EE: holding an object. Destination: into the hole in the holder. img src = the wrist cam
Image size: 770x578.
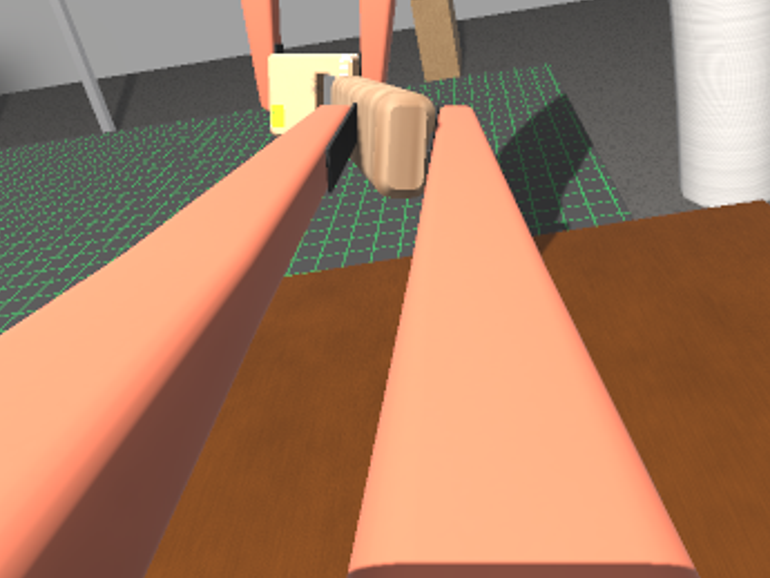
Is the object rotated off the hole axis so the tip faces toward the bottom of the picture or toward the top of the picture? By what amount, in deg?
up, 5°

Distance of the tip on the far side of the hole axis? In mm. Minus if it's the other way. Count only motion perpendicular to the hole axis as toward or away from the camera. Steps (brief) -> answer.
Tip at (325, 92), hole at (322, 96)
Gap along the axis ≈ 1.6 mm
Pushed straight in, it lands at (326, 92)
Its miss has a component of 5.1 px to the near side
Scale that way ≈ 2.58 px/mm
Offset = 5.1 / 2.58 = 2.0 mm
Final answer: -2.0

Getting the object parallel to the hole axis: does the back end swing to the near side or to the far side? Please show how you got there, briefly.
Tip at (325, 92)
50 mm back along its center line: (342, 104)
If it were straight, that would be at (262, 100)
The difference has a component of 71.2 px to the near side
At about 3.26 px/mm, that's 71.2 / 3.26 = 21.8 mm
Its back end leans asin(21.8 / 50) = 26° that way, so its tip points to the far side
Final answer: far side

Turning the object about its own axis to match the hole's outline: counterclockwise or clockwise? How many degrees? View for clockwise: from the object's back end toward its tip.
counterclockwise, 3°
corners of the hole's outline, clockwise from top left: (314, 74), (328, 74), (329, 119), (316, 118)
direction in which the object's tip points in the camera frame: [-0.30, -0.16, 0.94]
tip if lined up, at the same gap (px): (320, 96)
